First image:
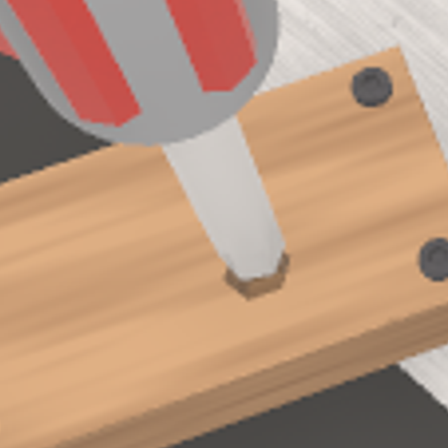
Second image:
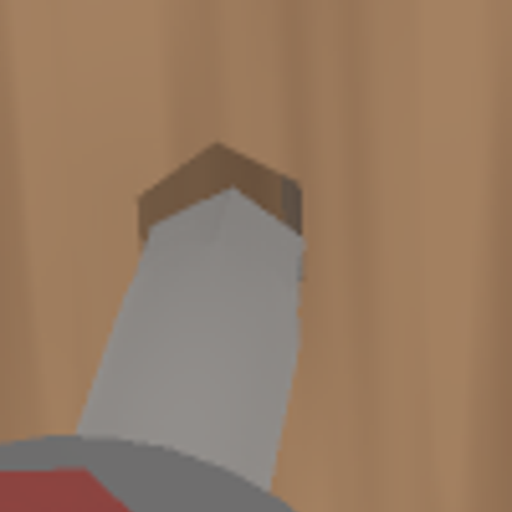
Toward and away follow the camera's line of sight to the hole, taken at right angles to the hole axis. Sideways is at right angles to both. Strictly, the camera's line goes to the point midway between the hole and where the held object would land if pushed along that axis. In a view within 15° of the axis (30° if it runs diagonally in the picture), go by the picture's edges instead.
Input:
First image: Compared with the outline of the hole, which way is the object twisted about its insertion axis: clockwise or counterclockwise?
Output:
It's twisted clockwise.
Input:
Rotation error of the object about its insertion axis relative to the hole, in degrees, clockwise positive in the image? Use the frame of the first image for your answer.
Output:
+8
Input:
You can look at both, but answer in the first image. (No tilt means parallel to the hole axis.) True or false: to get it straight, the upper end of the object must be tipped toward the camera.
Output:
False
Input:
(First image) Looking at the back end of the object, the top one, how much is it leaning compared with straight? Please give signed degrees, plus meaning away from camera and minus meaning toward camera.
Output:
-10°
